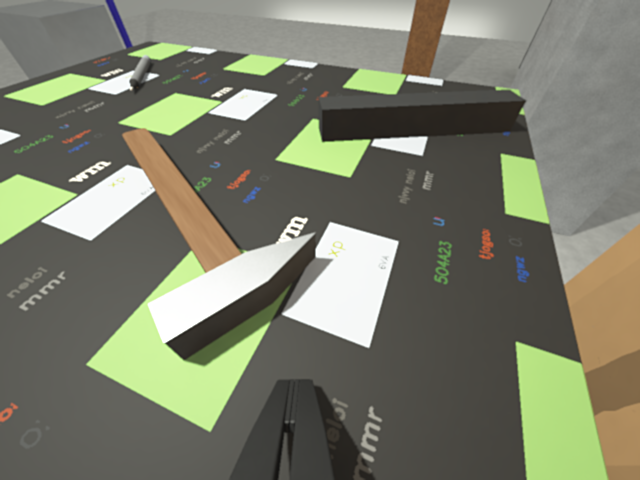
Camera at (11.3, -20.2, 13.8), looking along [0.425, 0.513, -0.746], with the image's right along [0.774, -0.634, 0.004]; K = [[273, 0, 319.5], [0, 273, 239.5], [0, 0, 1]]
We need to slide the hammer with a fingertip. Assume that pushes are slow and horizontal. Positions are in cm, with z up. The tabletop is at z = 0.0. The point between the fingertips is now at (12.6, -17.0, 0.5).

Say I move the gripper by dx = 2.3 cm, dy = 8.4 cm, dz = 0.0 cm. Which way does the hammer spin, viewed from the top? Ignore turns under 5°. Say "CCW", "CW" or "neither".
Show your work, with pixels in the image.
The push goes from (295, 383) to (247, 246).
In the image, it goes mostly up.
The center of mass is at (224, 275). Projected to the push's height, it's at (227, 280).
The push's line passes right of the center of mass.
Pushing up, right of the center of mass, turns it counterclockwise.
Answer: CCW
